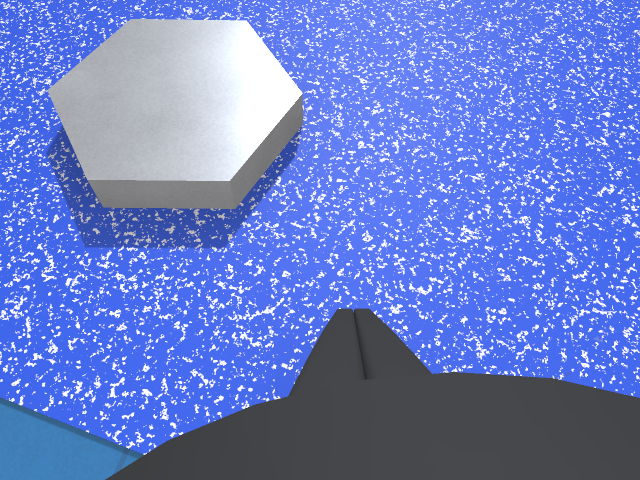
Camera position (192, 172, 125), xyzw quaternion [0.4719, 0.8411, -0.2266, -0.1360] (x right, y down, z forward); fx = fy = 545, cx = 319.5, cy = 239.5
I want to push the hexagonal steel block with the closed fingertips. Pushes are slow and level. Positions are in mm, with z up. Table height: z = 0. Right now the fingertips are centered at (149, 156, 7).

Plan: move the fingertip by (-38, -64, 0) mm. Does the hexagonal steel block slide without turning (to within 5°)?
No

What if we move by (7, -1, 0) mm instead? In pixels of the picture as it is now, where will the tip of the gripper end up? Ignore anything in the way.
(330, 355)

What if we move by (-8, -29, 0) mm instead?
(266, 248)

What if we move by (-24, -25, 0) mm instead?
(312, 210)

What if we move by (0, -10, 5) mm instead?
(314, 302)

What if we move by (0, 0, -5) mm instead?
(351, 339)
